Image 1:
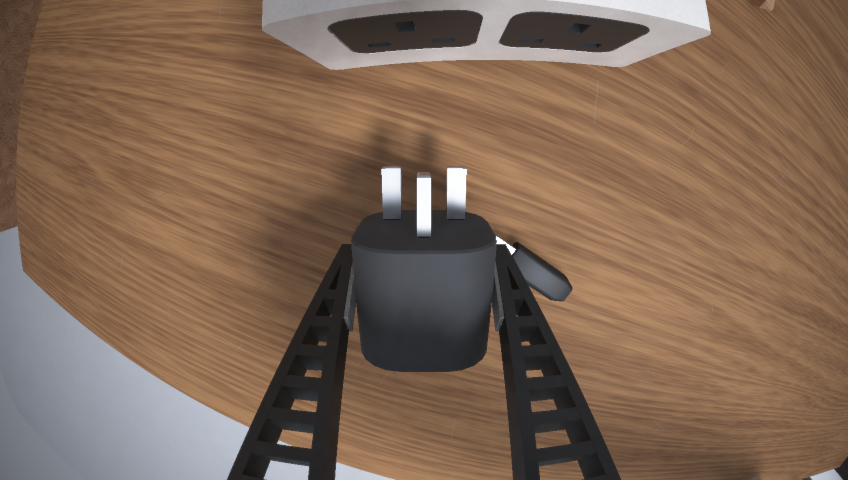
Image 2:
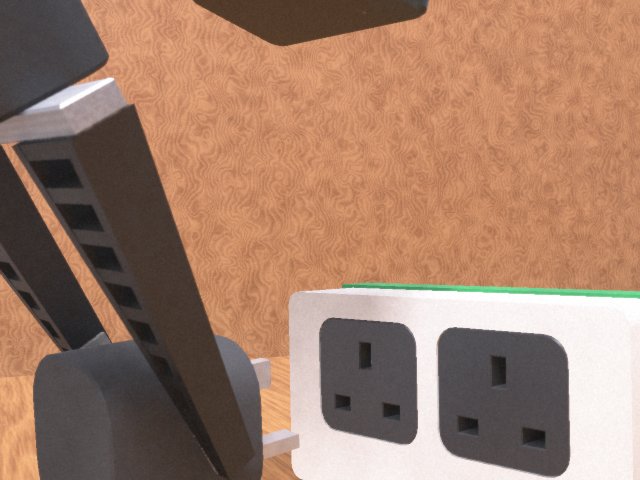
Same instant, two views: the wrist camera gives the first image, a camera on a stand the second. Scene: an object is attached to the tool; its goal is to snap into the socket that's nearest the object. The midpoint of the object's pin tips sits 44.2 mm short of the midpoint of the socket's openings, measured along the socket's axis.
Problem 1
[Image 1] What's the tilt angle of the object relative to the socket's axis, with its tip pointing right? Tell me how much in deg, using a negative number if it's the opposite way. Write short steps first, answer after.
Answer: Tip at (423, 170)
50 mm back along its center line: (423, 310)
If it were straight, that would be at (430, 315)
The difference has a component of 6.4 px left
At about 2.82 px/mm, that's 6.4 / 2.82 = 2.3 mm
Its rear end leans asin(2.3 / 50) = 3° that way, so its tip points right
Final answer: 3
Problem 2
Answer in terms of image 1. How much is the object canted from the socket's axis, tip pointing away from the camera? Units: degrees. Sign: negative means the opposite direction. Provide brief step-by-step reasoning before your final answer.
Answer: If it were straight, the object would be seen about 94° from end-on
It's seen about 98° from end-on
Its rear end leans 98 - 94 = 4° away from the camera, so its tip points towards the camera
Final answer: -4
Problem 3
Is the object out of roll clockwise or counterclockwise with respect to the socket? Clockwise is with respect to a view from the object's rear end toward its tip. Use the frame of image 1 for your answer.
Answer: Clockwise
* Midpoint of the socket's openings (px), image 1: (408, 34)
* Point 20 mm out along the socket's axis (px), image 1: (411, 94)
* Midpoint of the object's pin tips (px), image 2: (268, 397)
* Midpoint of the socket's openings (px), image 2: (365, 378)
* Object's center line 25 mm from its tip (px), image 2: (195, 416)
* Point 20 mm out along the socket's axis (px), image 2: (321, 387)
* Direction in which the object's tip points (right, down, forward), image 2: [0.76, -0.08, 0.65]
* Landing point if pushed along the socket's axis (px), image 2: (371, 377)
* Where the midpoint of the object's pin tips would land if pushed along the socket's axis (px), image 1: (417, 33)
